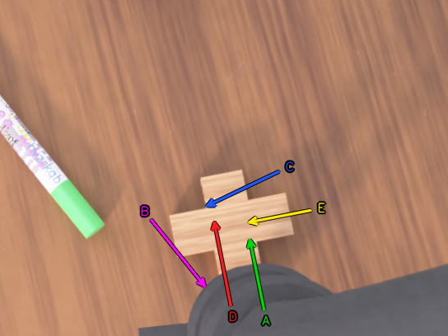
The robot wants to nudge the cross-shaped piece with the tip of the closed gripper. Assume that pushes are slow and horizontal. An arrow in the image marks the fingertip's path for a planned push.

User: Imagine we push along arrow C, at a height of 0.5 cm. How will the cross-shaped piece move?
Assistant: It slides, and turns counterclockwise by about 40° (seen from above).
